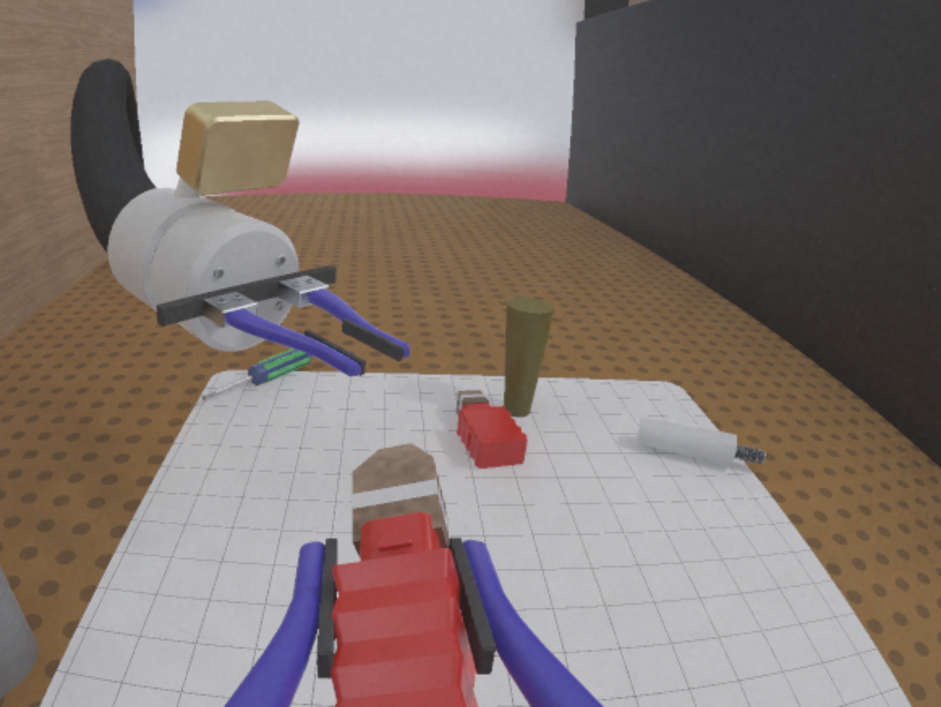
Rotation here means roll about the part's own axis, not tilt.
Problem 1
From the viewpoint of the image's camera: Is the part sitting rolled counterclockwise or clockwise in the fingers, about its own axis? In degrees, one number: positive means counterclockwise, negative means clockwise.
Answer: 15
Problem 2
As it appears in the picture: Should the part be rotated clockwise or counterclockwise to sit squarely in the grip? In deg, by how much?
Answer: clockwise, 15 degrees
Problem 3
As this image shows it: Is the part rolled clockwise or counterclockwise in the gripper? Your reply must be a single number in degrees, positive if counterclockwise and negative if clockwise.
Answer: 15
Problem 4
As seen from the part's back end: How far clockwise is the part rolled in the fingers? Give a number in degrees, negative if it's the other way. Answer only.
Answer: -15
